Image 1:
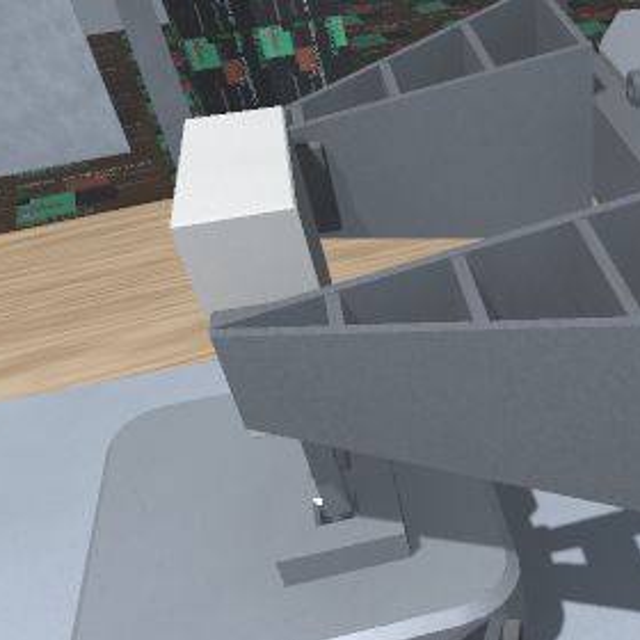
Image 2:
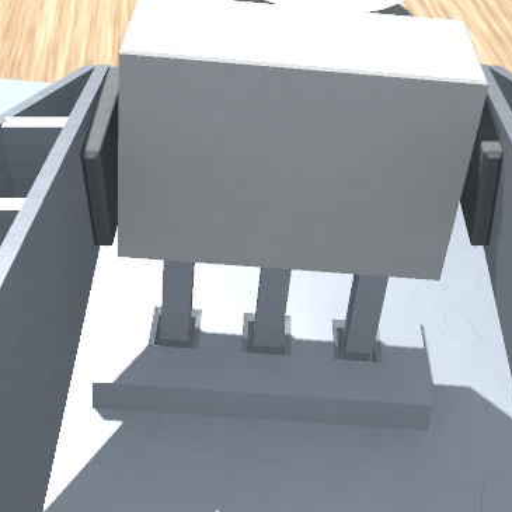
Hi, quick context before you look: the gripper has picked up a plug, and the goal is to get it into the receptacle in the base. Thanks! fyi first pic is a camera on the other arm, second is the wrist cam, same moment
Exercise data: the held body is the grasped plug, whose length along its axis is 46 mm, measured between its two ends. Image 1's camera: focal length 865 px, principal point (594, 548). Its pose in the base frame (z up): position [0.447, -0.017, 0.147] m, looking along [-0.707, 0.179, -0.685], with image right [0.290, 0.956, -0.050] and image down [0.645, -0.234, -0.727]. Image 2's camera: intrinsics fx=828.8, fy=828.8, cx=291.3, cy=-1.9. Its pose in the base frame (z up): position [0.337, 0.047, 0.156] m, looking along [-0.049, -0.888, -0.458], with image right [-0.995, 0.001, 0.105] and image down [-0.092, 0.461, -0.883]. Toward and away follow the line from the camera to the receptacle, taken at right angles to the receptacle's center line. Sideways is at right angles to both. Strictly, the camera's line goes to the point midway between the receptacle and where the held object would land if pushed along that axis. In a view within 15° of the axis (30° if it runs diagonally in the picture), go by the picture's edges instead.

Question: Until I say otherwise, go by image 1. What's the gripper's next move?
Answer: It's lined up and straight, so guide it straight in.
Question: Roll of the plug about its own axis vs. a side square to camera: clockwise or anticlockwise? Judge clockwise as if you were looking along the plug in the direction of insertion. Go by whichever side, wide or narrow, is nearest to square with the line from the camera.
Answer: Clockwise
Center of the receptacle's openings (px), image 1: (329, 461)
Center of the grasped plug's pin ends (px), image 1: (332, 459)
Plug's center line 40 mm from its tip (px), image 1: (249, 204)
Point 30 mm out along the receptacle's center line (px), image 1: (271, 281)
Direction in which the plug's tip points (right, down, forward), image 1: [0.05, 0.72, 0.69]
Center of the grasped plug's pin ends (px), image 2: (267, 335)
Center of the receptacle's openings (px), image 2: (266, 333)
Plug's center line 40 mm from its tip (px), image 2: (299, 79)
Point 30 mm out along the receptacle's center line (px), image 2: (290, 152)
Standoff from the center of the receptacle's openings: 0.000 m
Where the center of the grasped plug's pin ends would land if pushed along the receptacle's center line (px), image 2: (267, 336)
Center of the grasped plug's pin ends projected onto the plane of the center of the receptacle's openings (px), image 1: (332, 460)
